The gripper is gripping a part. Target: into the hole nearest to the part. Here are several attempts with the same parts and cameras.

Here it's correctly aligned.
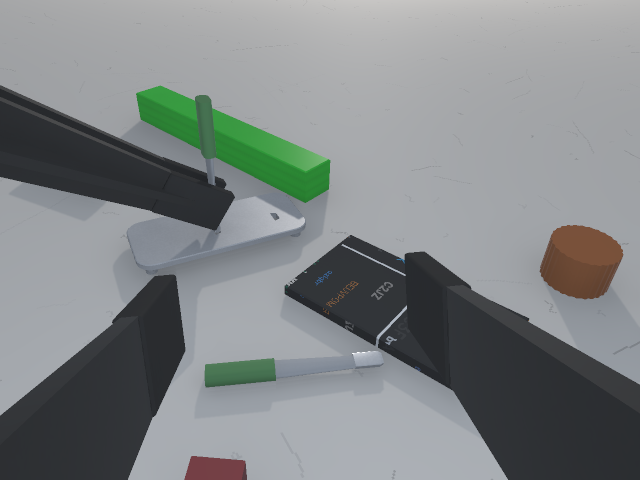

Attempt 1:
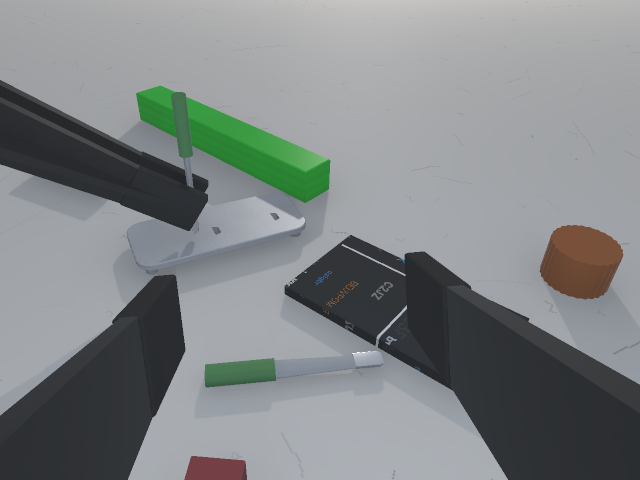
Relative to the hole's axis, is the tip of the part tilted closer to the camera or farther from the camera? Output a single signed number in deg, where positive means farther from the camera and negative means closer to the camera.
0
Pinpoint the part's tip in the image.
(196, 230)

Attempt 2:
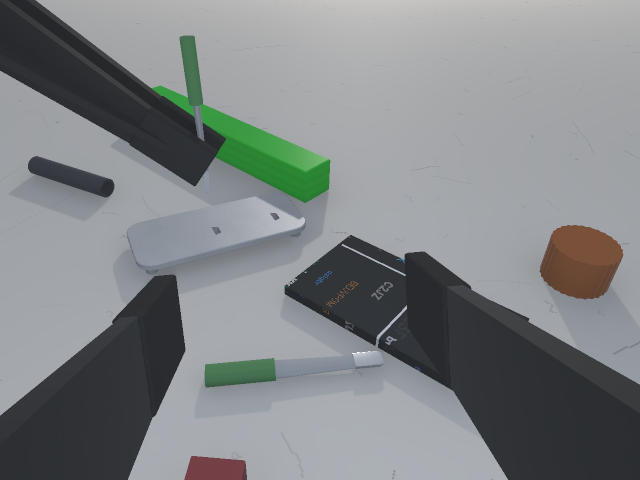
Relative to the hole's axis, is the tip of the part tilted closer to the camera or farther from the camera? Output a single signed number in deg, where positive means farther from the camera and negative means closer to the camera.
-3
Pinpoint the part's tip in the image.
(208, 190)

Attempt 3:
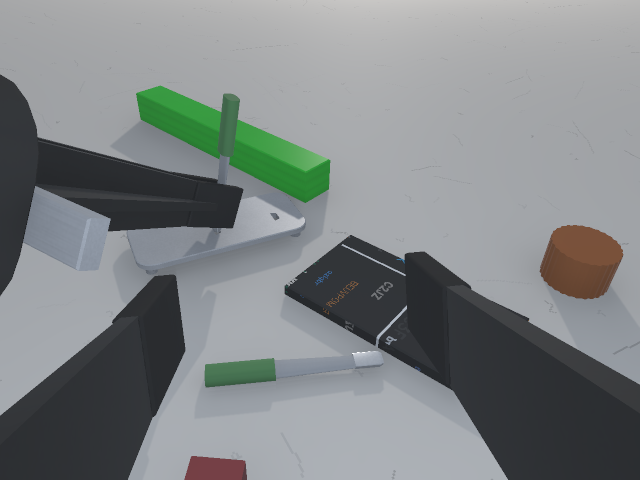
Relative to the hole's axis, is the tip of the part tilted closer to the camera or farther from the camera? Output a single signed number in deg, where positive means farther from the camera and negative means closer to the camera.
-2
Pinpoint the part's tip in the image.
(216, 229)

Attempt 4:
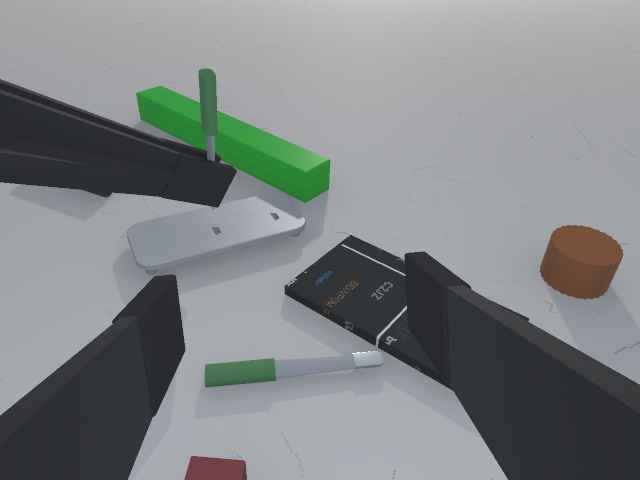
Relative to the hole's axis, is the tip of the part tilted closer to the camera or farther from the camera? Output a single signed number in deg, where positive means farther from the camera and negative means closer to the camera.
6
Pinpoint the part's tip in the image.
(213, 206)

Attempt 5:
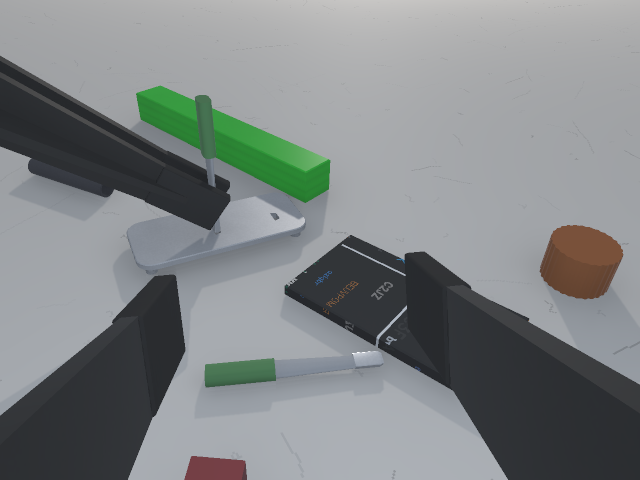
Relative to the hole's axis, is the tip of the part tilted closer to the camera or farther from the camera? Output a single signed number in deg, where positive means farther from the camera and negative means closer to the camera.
0
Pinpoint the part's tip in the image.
(216, 230)

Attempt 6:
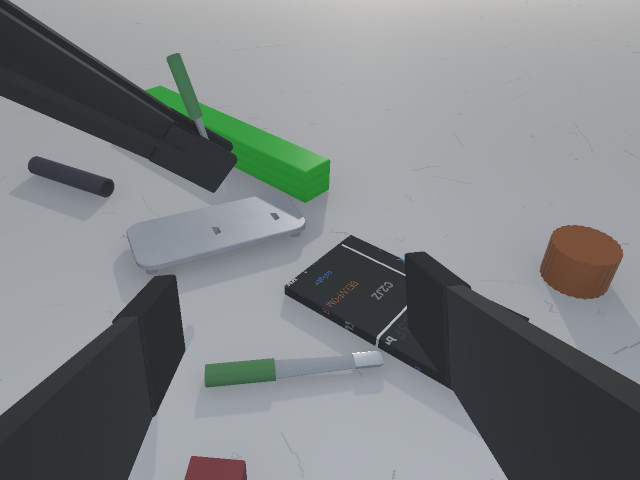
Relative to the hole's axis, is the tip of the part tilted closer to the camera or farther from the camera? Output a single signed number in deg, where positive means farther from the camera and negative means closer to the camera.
-4
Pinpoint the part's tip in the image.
(227, 195)
